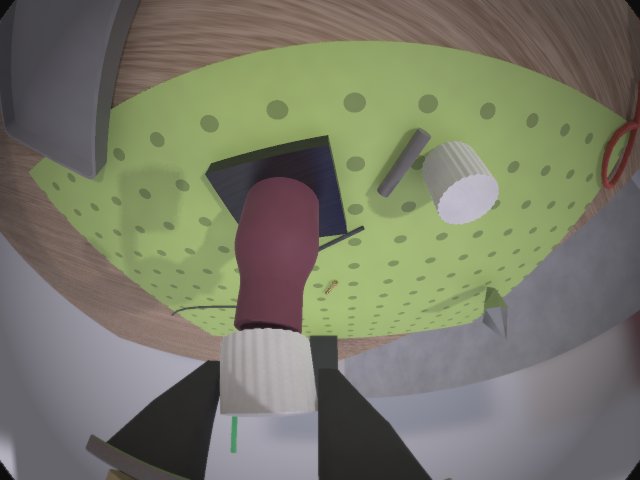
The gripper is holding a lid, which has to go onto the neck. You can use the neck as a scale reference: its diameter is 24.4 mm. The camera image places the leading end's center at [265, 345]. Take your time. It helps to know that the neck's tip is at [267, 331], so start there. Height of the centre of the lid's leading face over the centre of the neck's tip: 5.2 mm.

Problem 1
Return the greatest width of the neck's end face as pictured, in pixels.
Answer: 66 px
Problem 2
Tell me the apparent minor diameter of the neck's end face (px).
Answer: 16 px
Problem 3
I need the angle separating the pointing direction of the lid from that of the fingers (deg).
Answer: 21 degrees
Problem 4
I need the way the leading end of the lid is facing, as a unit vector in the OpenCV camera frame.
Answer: [-0.14, -0.72, 0.68]
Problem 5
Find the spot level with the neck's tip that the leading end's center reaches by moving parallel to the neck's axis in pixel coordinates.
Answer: [266, 331]
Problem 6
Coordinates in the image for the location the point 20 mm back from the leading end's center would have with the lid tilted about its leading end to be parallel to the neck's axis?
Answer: [261, 401]
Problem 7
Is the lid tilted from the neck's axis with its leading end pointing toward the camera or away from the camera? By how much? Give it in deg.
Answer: Away, 8 degrees
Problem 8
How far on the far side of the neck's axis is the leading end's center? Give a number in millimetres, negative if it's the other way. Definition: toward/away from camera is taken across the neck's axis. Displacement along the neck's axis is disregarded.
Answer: 0.2
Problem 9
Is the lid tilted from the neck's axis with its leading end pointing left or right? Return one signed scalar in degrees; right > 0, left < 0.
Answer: -7
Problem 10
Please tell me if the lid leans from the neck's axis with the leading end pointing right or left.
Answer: Left
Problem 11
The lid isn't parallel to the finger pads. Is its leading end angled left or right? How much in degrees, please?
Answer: Left, 8 degrees
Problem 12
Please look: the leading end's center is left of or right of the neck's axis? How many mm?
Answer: Left, 0.4 mm
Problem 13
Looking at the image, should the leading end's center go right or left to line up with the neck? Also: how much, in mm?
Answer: Right, 0.4 mm
